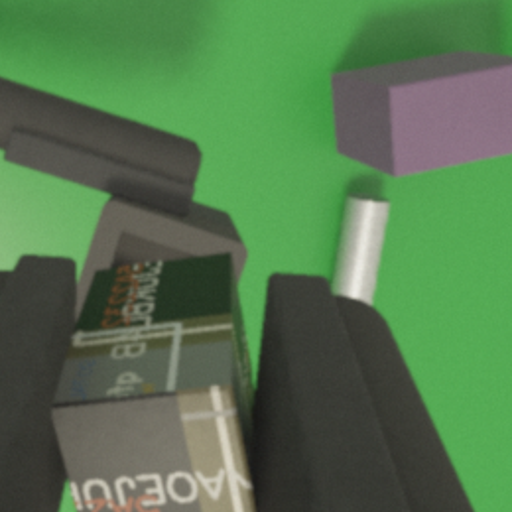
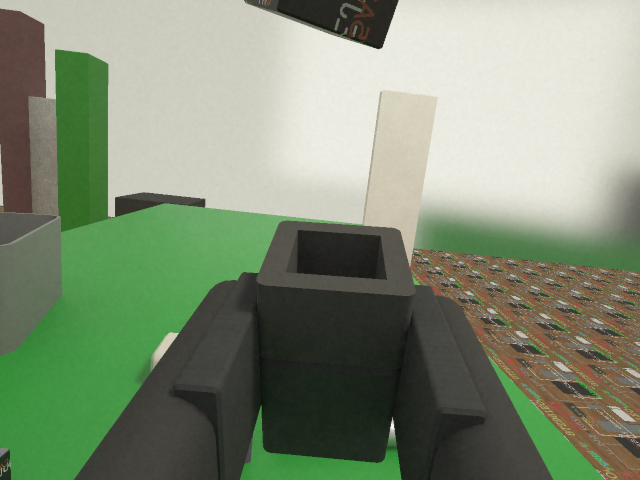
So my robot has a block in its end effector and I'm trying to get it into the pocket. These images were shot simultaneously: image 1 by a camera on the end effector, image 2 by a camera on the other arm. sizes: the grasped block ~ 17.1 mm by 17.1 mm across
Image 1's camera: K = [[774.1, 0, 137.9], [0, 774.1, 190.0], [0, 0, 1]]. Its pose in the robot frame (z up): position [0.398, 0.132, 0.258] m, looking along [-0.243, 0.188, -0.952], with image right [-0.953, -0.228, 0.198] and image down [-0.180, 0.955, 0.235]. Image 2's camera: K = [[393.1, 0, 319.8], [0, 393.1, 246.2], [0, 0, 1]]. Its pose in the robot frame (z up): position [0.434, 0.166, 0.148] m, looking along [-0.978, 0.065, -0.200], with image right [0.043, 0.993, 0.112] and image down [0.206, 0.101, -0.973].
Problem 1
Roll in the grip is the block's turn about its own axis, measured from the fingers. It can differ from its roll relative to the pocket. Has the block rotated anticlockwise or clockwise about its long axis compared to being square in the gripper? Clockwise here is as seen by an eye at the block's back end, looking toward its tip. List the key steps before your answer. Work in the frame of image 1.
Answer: Across its tip, its midline runs from x=110, y=328 to x=242, y=312
Square in the fingers, that would run from x=108, y=313 to x=243, y=326
So it's rolled about 14° anticlockwise
Final answer: anticlockwise
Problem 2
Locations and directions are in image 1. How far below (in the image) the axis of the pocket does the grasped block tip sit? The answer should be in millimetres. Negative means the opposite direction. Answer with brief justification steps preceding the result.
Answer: Tip at x=175, y=320, pocket at x=153, y=293
Gap along the axis ≈ 38.7 mm
Pushed straight in, it lands at x=175, y=261
Its miss has a component of 32.6 px toward the top of the picture
Scale that way ≈ 5.54 px/mm
Offset = 32.6 / 5.54 = 5.9 mm
Final answer: -5.9
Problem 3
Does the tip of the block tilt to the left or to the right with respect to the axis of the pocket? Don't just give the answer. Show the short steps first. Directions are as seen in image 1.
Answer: Tip at x=175, y=320
20 mm back along its center line: x=162, y=417
If it were straight, that would be at x=175, y=373
The difference has a component of 12.6 px to the left
At about 9.77 px/mm, that's 12.6 / 9.77 = 1.3 mm
Its back end leans asin(1.3 / 20) = 4° that way, so its tip points to the right
Final answer: right
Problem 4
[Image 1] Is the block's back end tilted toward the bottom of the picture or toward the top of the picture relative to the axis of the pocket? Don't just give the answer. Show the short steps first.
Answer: Tip at x=175, y=320
20 mm back along its center line: x=162, y=417
If it were straight, that would be at x=175, y=373
The difference has a component of 47.4 px toward the bottom of the picture
At about 9.44 px/mm, that's 47.4 / 9.44 = 5.0 mm
Its back end leans asin(5.0 / 20) = 14° that way, so its tip points toward the top of the picture
Final answer: down
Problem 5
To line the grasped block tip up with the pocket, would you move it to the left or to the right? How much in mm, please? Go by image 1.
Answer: left, 3.9 mm
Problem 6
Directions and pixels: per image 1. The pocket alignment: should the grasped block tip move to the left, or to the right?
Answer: left
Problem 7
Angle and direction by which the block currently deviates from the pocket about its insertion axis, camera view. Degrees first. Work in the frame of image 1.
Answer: 29° counterclockwise
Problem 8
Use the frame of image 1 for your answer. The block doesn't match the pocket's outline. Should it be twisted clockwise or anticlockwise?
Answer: clockwise
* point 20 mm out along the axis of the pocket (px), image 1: x=150, y=324
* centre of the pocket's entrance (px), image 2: x=337, y=252
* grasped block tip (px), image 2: x=309, y=25
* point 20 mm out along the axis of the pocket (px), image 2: x=344, y=150
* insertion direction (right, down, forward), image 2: [-0.04, 0.89, 0.46]
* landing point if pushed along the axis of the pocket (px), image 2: x=304, y=245
